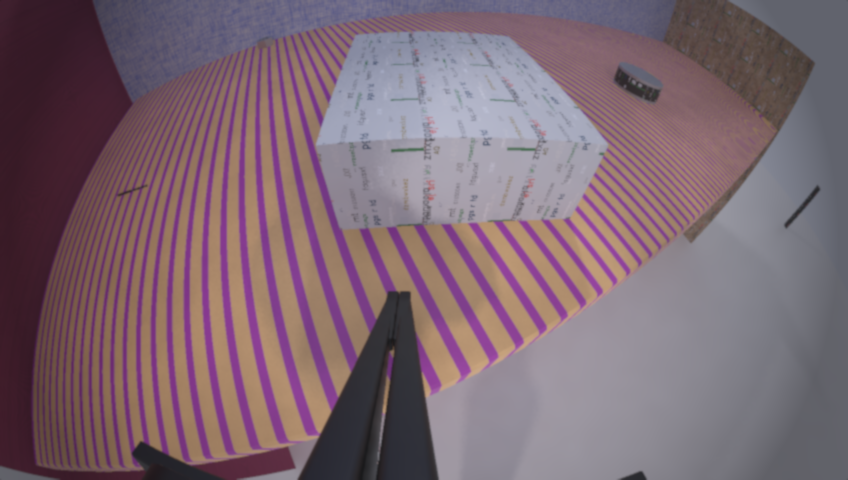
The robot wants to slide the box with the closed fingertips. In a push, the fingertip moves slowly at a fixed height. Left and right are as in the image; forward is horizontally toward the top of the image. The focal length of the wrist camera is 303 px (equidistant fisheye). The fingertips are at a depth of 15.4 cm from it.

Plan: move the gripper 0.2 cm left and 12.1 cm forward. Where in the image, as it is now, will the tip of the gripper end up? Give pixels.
(405, 150)

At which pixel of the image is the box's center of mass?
(446, 101)

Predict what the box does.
It slides, and turns clockwise by about 10° (seen from above).
